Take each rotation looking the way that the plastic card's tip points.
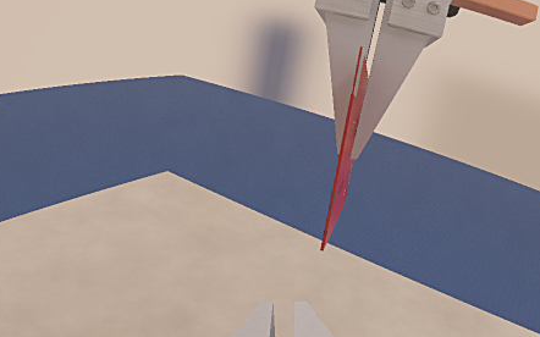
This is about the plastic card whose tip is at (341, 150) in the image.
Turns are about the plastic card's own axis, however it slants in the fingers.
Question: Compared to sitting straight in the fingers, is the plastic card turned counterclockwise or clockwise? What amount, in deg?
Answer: 2.2° clockwise

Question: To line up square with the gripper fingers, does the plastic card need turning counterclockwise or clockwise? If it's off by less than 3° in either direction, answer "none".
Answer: none
